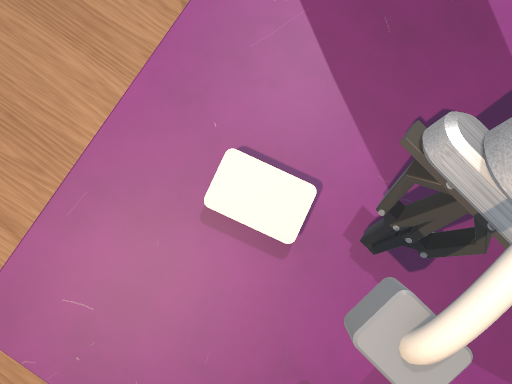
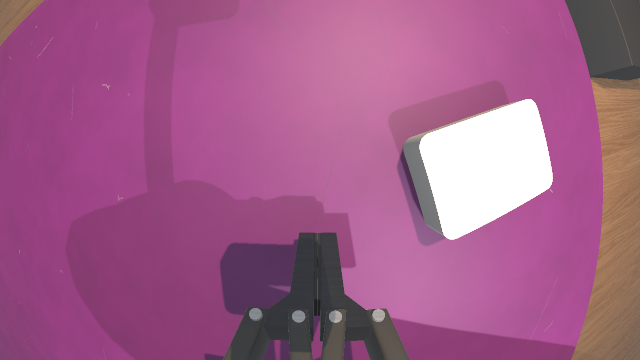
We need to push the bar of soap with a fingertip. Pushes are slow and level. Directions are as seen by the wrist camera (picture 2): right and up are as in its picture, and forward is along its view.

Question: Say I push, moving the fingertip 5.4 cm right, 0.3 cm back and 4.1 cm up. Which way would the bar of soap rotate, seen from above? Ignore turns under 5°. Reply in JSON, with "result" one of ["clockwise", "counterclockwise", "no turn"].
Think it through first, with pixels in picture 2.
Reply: The push goes from [317, 244] to [431, 156].
In picture 2, it goes mostly right.
The center of mass is at [485, 163]. Projected to the push's height, it's at [493, 164].
The push's line passes above the center of mass.
Pushing right, above the center of mass, turns it clockwise.
Answer: {"result": "clockwise"}
